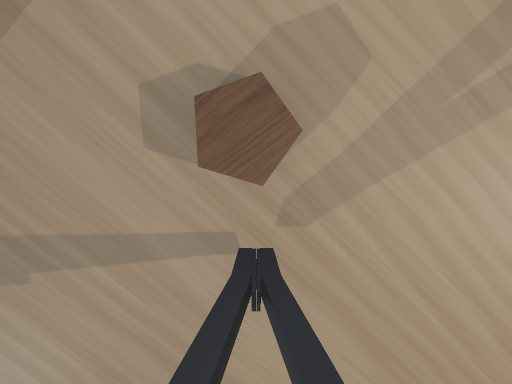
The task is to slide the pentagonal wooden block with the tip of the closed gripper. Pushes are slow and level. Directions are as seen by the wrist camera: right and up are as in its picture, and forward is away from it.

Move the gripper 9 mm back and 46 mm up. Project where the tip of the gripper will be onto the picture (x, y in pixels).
(255, 139)

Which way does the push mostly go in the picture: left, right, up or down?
up

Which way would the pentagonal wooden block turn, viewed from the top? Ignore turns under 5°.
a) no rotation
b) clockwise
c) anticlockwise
c
